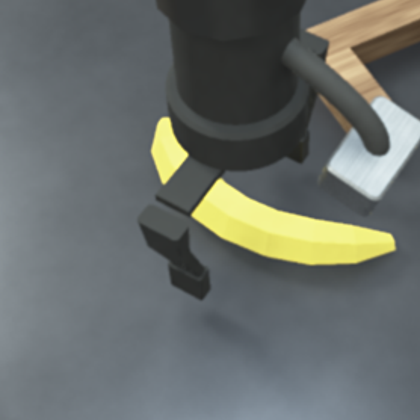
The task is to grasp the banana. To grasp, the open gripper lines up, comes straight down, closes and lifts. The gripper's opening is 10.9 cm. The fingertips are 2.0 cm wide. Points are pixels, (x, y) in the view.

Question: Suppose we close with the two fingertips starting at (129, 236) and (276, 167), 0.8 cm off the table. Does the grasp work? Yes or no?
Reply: Yes
